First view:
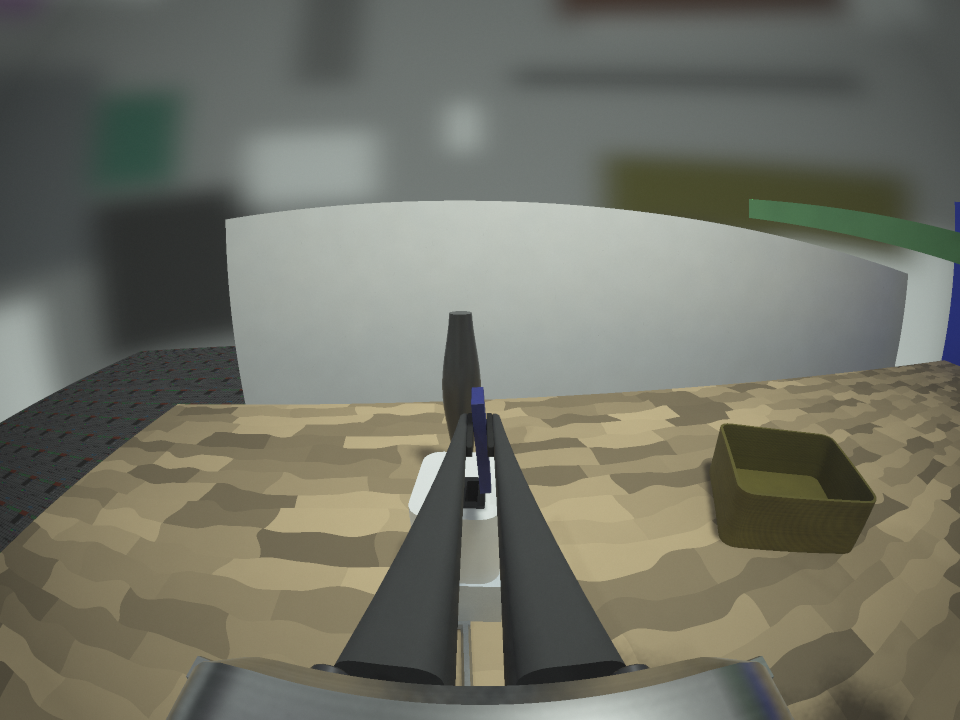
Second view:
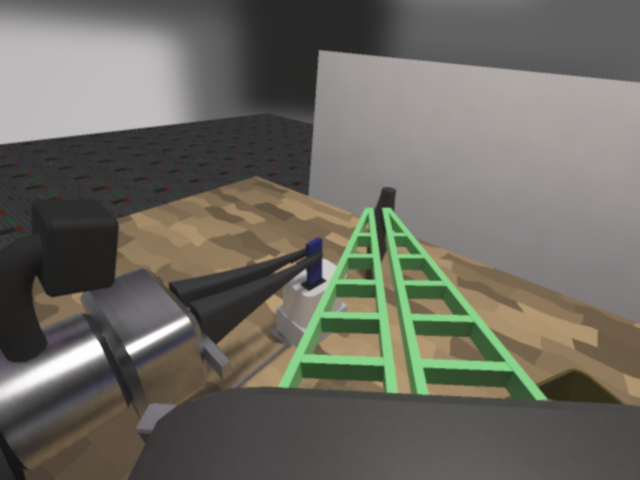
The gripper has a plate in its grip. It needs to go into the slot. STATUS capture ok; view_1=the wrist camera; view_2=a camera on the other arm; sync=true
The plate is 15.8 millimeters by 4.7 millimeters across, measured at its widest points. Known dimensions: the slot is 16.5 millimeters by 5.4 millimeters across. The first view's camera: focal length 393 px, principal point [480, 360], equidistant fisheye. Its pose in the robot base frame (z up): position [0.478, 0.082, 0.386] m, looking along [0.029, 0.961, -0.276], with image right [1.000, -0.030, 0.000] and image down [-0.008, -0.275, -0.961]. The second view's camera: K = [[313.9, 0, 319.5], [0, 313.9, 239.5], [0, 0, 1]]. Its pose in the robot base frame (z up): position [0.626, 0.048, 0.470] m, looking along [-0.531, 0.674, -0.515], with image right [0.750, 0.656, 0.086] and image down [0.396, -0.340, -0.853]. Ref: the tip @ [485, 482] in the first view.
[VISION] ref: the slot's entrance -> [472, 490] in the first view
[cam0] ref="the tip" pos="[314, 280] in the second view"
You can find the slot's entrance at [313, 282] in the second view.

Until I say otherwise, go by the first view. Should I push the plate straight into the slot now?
Not yet. Tilt the plate's rear end 5° to the right and 3° further from the camera, pivoting on its tip. Turn it 2° clockwise, as seen from its rear end. Move the plate 6.0 mm to the left and 6.0 mm further from the camera. Then guide it straight in.
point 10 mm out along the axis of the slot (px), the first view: [471, 472]
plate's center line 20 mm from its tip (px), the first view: [481, 443]
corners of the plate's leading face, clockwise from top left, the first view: [480, 472], [490, 471], [491, 493], [480, 494]
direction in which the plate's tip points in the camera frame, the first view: [0.08, 0.94, 0.32]
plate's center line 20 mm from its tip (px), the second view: [314, 262]
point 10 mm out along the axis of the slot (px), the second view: [314, 273]
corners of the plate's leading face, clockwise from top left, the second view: [306, 283], [318, 275], [322, 277], [310, 285]
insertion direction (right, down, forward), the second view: [-0.09, 0.85, 0.51]
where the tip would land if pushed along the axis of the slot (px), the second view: [313, 287]
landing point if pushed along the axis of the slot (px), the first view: [485, 498]

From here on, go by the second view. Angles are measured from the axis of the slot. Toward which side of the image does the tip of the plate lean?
Right

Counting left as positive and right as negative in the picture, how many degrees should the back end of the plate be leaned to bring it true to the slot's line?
-5°
